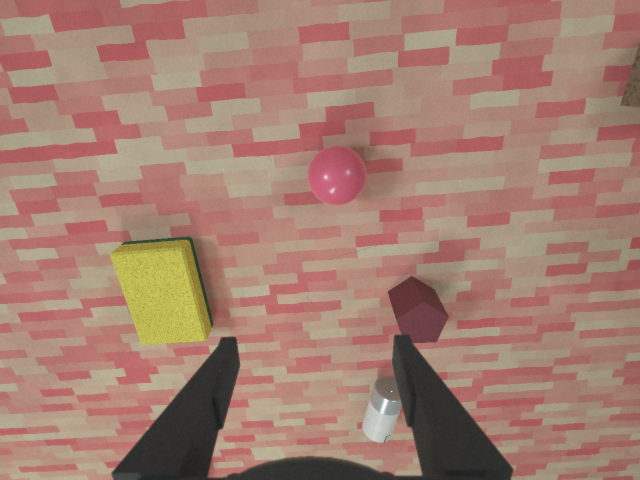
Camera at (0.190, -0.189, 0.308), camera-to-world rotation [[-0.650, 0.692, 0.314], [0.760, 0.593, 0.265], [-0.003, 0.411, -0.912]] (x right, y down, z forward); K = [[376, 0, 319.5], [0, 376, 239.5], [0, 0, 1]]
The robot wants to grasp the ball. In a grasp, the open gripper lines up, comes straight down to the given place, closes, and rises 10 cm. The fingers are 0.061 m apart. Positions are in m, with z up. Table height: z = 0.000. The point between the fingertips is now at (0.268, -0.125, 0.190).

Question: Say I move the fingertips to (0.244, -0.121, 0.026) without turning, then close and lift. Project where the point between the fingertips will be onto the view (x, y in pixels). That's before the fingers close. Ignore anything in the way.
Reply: (343, 190)

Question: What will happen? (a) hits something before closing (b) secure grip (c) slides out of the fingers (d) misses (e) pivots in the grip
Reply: b

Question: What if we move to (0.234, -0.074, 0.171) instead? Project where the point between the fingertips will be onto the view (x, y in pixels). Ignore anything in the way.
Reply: (452, 334)

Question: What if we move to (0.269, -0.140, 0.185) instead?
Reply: (285, 323)
